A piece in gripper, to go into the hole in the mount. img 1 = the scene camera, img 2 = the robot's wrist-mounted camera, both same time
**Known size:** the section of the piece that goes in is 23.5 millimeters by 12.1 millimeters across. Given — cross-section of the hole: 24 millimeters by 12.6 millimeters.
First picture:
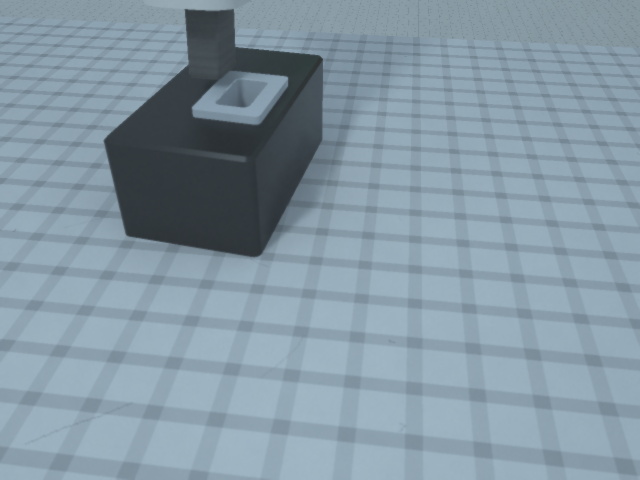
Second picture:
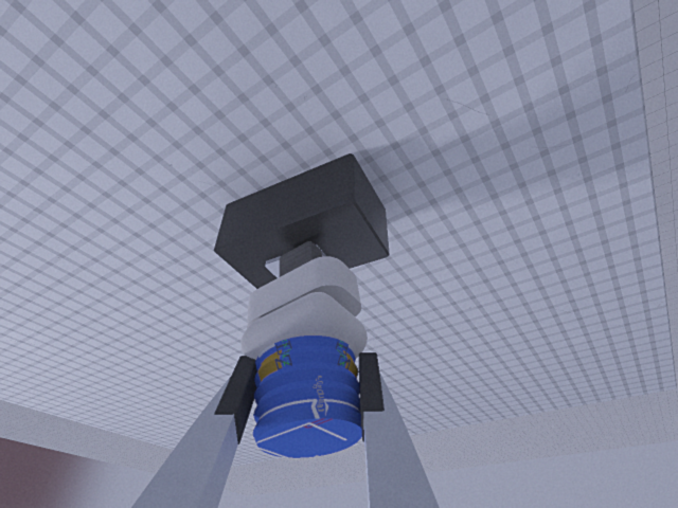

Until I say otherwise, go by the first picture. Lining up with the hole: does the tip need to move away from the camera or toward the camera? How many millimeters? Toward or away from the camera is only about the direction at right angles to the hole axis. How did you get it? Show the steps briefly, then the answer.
The first picture: tip at (213, 71), hole at (242, 92)
The second picture: tip at (300, 254), hole at (300, 268)
Let g be the gap along the axis, d the offset away from the first picture's camera, and s the offset to the right in the first picture
s ≈ -10.0 mm
In the first picture it looks 8.2 mm out along the axis: 0.92 g + 0.4 d + 0.01 s = 8.2
In the second picture it looks -8.2 mm out along the axis: 0.79 g - 0.52 d + 0.33 s = -8.2
Solving: g = 3.0 mm, d = 13.9 mm
Final answer: 13.9 mm toward
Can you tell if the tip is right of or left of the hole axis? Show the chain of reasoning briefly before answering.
Tip at (213, 71), hole at (242, 92)
Gap along the axis ≈ 3.0 mm
Pushed straight in, it lands at (214, 78)
Its miss has a component of 26.7 px left
Scale that way ≈ 2.68 px/mm
Offset = 26.7 / 2.68 = 10.0 mm
Final answer: left
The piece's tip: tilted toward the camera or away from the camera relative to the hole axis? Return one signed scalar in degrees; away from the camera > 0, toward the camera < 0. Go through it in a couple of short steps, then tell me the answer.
If it were straight, the piece would be seen about 69° from end-on
It's seen about 75° from end-on
Its rear end leans 75 - 69 = 6° away from the camera, so its tip points toward the camera
Final answer: -6
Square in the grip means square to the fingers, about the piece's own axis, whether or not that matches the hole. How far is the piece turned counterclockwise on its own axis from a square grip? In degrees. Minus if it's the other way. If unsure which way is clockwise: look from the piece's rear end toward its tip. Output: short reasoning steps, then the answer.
Across its tip, its midline runs from (198, 70) to (228, 72)
Square in the fingers, that would run from (203, 68) to (223, 74)
So it's rolled about 31° counterclockwise
Final answer: 31
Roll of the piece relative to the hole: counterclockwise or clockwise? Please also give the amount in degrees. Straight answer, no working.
6° counterclockwise
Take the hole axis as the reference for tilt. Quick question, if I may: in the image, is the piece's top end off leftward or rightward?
It is off 3° rightward.
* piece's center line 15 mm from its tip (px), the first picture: (211, 30)
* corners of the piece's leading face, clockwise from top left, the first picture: (189, 77), (207, 63), (235, 65), (219, 80)
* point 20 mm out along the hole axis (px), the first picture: (238, 37)
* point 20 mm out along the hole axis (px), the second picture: (298, 295)
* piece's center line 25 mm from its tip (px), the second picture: (302, 287)
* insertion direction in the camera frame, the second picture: [0.01, -0.77, 0.64]
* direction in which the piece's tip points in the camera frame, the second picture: [-0.10, -0.72, 0.68]
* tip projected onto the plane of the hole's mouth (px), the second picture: (300, 250)
